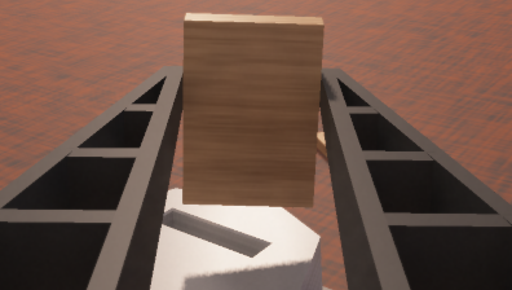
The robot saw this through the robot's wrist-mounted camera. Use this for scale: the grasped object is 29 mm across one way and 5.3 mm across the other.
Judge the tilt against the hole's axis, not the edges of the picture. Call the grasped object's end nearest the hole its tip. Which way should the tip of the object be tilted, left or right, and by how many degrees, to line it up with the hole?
Right, 5 degrees
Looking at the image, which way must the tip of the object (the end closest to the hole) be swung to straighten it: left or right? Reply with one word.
right
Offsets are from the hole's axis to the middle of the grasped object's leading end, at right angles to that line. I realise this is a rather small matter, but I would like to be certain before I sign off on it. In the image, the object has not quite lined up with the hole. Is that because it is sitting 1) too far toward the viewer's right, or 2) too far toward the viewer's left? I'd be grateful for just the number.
1
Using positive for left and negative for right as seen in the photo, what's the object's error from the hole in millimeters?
-9 mm
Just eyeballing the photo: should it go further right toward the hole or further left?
It should go further left.
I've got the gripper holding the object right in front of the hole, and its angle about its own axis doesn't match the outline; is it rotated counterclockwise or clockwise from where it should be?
It's rotated 38° counterclockwise from where it should be.
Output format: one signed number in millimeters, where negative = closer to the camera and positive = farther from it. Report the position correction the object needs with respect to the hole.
4
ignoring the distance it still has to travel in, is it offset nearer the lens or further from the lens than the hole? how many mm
nearer the lens, 4 mm
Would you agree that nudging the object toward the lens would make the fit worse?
Yes
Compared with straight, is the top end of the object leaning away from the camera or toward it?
Toward
